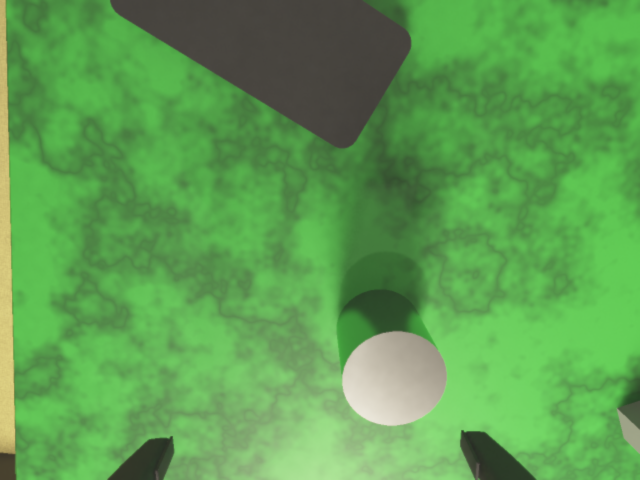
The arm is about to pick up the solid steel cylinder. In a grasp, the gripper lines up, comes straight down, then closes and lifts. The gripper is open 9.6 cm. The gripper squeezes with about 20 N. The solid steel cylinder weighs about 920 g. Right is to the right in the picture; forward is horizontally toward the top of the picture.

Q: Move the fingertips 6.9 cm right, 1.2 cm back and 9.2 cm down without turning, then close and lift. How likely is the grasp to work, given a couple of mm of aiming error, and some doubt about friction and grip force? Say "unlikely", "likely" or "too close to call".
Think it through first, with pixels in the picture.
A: Open fingertips: [354, 346] and [532, 342]
Their height above the table: 3.3 cm
Way in: a finger hits the solid steel cylinder at [357, 364].
Answer: unlikely
